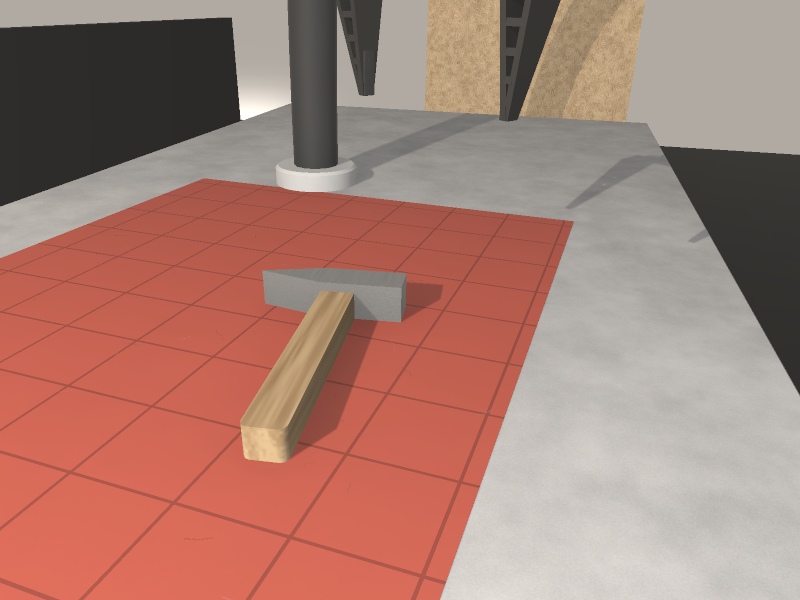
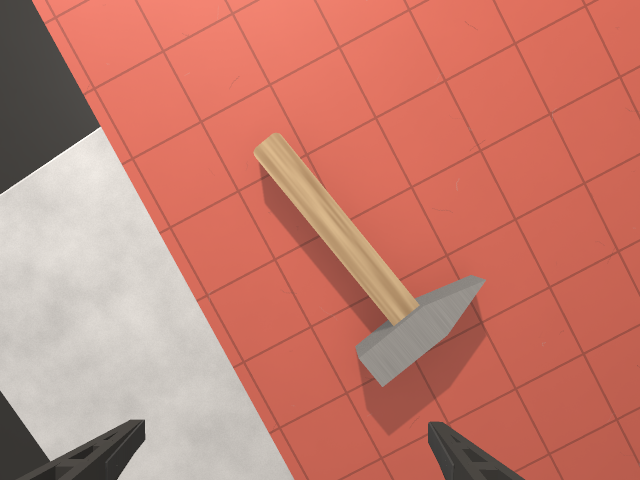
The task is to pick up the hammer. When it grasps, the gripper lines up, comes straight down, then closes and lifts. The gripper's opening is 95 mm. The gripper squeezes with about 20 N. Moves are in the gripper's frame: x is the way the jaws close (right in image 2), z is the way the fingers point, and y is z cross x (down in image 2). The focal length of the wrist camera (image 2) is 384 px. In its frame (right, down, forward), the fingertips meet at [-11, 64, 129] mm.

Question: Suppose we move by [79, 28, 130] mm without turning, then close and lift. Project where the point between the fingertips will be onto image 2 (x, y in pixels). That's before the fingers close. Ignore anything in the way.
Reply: [419, 369]

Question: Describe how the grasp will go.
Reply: It slips out as the fingers close.

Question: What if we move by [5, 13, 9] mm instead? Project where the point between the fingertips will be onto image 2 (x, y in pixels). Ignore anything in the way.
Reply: [302, 453]

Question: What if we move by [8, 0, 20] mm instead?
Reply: [310, 403]

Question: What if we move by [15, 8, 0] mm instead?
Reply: [331, 454]
